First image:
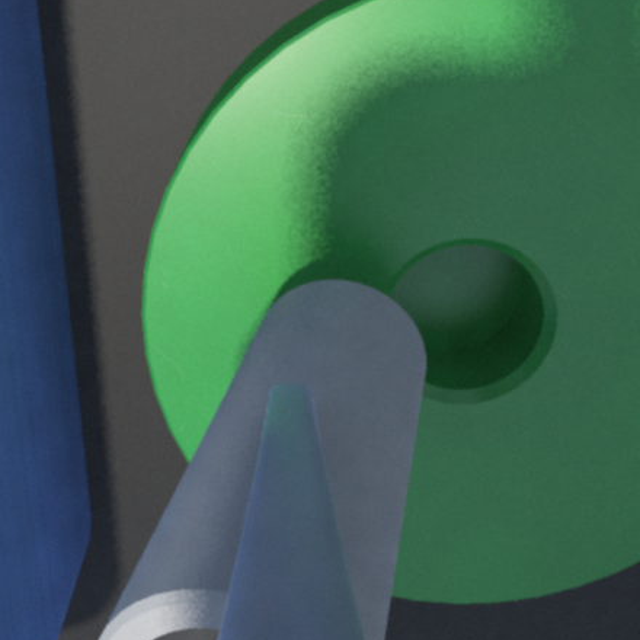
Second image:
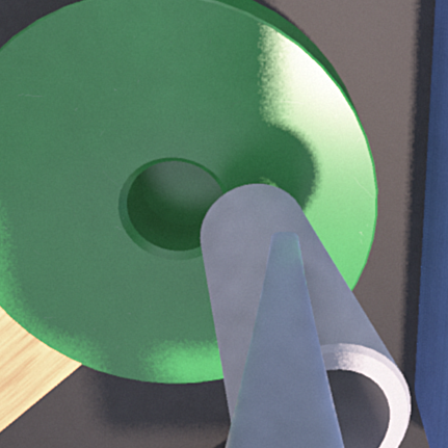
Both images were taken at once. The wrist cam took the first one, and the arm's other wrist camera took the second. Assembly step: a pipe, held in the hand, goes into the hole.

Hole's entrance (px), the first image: [466, 323]
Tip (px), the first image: [340, 357]
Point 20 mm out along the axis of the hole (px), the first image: [489, 379]
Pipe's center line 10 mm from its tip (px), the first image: [329, 390]
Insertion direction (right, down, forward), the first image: [0.00, -0.31, 0.95]
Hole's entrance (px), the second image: [175, 210]
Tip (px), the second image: [254, 234]
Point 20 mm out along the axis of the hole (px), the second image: [160, 246]
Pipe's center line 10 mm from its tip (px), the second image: [260, 251]
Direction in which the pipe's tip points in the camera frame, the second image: [-0.21, -0.25, 0.95]
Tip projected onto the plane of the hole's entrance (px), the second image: [256, 211]
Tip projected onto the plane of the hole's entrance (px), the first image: [336, 322]
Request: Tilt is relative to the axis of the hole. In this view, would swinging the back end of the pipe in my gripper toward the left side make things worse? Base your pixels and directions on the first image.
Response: Yes
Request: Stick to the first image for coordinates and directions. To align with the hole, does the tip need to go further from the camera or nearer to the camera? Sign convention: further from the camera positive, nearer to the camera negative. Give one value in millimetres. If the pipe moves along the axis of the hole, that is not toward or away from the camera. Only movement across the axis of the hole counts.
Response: 6
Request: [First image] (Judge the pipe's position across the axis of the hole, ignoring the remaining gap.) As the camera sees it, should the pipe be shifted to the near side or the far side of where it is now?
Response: the far side
